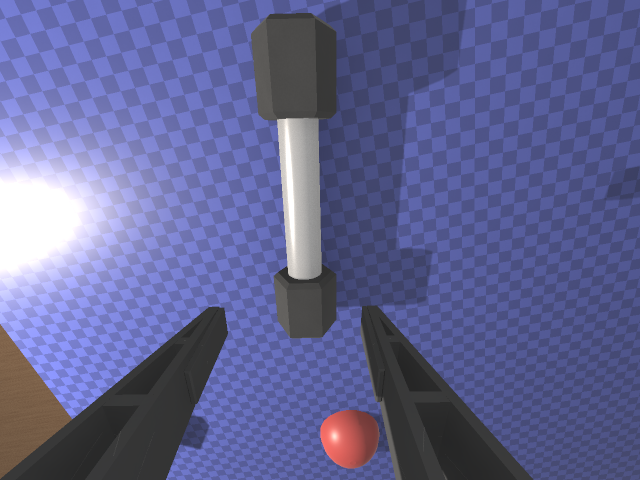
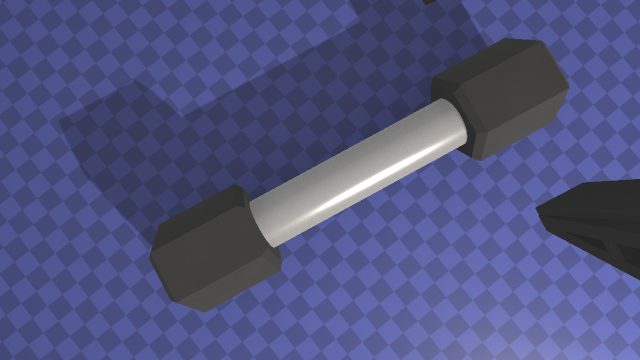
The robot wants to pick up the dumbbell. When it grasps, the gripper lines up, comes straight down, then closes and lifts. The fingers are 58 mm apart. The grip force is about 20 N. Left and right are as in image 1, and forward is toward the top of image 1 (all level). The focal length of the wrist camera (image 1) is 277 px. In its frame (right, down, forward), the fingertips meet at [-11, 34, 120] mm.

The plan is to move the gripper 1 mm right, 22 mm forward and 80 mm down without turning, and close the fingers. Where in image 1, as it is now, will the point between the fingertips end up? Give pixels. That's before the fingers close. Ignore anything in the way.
[302, 217]

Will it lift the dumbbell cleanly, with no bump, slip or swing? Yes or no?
Yes

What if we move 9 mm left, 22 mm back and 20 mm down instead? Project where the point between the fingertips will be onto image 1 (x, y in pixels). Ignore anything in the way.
[281, 330]

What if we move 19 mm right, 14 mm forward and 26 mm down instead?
[334, 264]

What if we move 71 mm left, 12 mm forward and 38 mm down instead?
[166, 257]

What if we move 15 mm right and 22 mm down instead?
[327, 291]
